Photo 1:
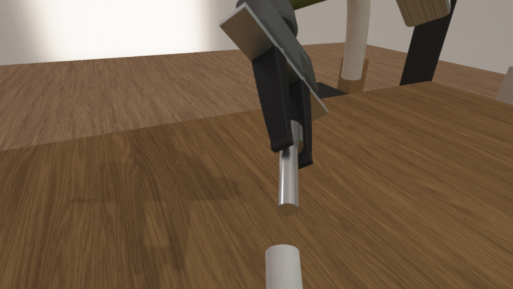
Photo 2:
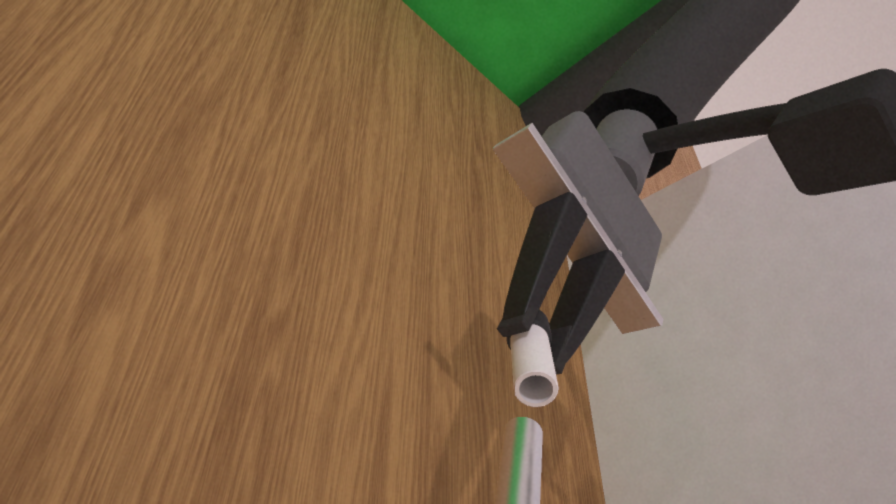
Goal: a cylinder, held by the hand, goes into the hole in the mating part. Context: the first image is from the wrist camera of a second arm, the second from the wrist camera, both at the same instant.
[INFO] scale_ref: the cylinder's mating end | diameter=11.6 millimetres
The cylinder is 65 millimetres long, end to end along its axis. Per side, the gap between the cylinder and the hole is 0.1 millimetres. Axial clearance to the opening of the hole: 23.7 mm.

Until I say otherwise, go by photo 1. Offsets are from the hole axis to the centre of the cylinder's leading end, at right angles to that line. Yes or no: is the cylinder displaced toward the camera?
No
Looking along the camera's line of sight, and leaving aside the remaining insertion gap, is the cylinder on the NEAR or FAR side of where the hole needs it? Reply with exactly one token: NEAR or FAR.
FAR
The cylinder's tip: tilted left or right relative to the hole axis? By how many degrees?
left, 5 degrees
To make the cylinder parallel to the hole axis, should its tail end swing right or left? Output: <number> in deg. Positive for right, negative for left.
-5
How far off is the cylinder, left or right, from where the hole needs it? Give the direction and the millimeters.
4.2 mm right
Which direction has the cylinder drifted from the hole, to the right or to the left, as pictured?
It has drifted to the right.
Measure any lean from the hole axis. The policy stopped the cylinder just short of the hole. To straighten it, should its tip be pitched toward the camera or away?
Its tip should be pitched away from the camera.
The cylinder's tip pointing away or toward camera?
toward
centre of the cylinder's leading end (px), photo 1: (287, 209)
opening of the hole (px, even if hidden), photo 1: (282, 251)
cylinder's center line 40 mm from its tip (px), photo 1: (288, 156)
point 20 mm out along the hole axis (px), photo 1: (279, 212)
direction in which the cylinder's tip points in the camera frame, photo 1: [-0.09, 0.68, -0.73]
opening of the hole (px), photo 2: (536, 389)
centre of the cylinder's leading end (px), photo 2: (523, 432)
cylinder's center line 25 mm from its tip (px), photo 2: (517, 496)
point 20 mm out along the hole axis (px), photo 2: (541, 428)
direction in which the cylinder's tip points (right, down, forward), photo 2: [0.20, -0.34, 0.92]
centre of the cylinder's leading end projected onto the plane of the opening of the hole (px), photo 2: (519, 385)
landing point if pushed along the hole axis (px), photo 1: (291, 254)
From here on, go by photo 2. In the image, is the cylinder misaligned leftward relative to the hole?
Yes
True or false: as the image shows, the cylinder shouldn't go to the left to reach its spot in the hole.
True
